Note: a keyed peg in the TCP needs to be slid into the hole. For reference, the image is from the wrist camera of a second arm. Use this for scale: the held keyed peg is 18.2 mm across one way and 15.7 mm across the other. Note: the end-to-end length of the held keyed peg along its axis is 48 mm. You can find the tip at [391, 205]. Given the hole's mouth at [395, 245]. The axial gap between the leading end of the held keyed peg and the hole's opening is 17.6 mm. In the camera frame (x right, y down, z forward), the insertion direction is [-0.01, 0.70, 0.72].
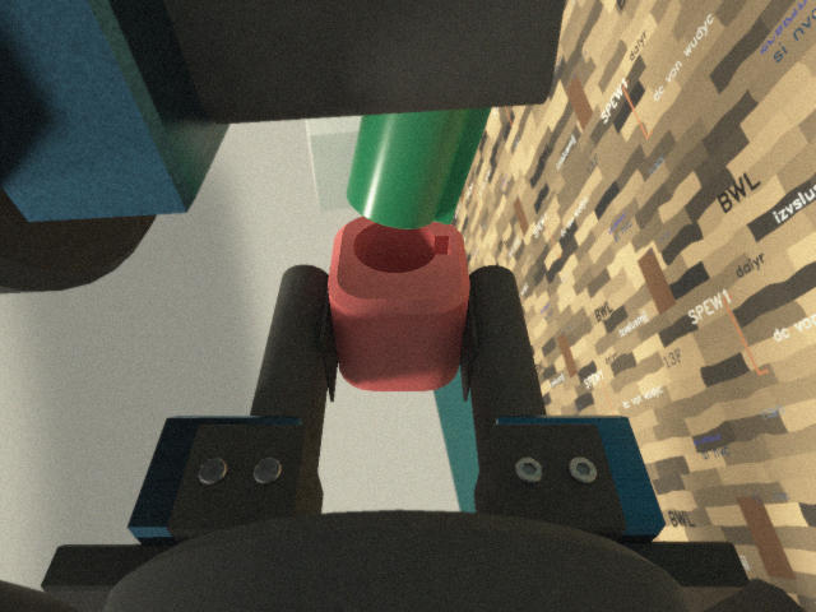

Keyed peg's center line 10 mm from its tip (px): [406, 149]
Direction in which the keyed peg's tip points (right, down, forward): [-0.25, 0.75, 0.61]
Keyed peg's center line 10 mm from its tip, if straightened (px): [390, 150]
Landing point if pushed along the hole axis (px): [392, 282]

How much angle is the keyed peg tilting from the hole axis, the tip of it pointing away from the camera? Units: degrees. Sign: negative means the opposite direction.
-6

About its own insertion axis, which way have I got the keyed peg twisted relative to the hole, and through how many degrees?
Clockwise, through 6 degrees.

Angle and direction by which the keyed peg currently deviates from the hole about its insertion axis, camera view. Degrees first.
6° clockwise

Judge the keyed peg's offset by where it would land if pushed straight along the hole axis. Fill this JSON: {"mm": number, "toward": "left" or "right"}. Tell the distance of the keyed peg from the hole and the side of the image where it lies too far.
{"mm": 1, "toward": "left"}

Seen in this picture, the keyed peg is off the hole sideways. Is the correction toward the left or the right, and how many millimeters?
Toward the right, 1 mm

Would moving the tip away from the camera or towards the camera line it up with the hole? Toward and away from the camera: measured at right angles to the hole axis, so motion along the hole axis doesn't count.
Away

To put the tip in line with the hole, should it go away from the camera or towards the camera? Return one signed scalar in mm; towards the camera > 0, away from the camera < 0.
-12

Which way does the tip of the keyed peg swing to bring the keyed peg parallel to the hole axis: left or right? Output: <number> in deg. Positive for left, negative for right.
-14

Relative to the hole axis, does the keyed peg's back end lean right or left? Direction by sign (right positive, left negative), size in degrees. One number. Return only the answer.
14
